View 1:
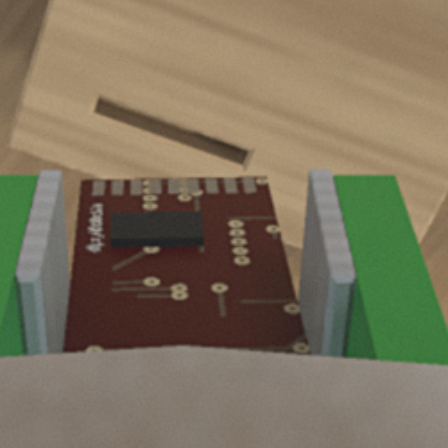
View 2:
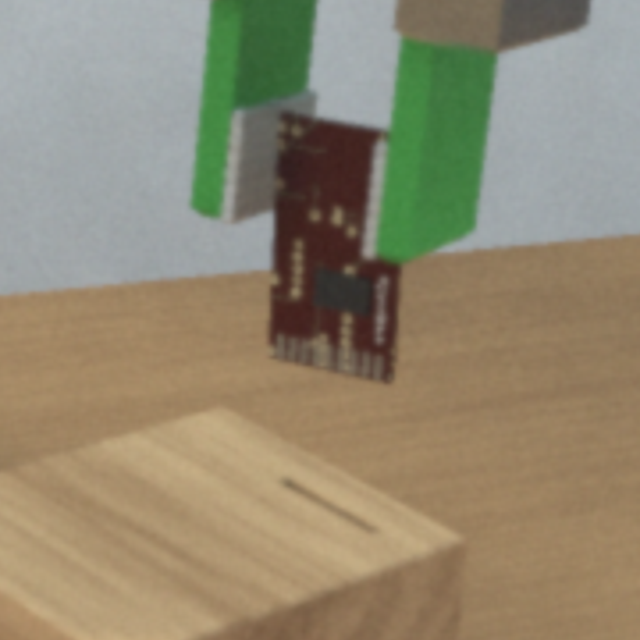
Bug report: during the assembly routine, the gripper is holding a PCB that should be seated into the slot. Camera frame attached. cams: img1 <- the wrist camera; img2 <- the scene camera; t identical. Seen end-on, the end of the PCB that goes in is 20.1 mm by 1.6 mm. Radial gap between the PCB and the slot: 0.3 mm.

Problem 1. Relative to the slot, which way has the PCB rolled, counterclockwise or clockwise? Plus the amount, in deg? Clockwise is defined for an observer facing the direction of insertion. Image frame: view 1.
Counterclockwise, 20°

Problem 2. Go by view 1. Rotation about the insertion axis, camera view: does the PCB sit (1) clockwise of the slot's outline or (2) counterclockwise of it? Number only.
2

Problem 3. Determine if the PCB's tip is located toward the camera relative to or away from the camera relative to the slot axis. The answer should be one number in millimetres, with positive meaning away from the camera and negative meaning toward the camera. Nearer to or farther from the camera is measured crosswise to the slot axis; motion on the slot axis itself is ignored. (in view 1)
-2

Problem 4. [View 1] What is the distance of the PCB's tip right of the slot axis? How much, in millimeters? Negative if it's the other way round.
1

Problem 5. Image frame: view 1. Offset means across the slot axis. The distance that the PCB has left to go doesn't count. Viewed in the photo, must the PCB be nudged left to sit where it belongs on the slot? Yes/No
Yes

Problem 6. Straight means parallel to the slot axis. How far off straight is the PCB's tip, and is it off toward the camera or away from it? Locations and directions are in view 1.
3°, toward the camera

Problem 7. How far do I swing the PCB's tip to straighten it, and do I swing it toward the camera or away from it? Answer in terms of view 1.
3°, away from the camera

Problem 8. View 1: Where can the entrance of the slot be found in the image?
[171, 133]

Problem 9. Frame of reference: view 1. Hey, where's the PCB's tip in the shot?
[173, 184]

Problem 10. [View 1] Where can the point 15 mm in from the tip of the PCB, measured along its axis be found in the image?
[178, 251]

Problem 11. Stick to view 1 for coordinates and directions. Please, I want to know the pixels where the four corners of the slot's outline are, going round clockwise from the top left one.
[98, 98], [249, 152], [242, 167], [92, 114]

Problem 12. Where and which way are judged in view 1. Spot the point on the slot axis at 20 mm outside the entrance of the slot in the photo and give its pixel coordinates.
[167, 194]

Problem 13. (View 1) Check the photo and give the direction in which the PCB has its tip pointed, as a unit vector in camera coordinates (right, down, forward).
[-0.01, -0.55, 0.84]

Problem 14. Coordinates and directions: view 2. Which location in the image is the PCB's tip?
[330, 369]

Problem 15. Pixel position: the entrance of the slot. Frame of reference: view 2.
[331, 504]

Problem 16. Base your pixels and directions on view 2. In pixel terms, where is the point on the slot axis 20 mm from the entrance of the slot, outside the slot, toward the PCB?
[341, 382]

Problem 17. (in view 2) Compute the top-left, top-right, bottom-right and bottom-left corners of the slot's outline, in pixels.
[281, 480], [292, 477], [383, 528], [373, 532]

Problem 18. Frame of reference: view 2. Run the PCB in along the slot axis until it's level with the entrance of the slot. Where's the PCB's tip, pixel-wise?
[319, 508]

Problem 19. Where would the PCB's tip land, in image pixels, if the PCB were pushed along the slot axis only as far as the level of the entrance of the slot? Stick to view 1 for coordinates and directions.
[177, 115]

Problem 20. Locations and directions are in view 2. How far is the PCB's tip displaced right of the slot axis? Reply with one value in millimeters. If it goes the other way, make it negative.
-2

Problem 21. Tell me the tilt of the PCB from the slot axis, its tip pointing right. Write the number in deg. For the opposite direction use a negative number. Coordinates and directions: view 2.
1
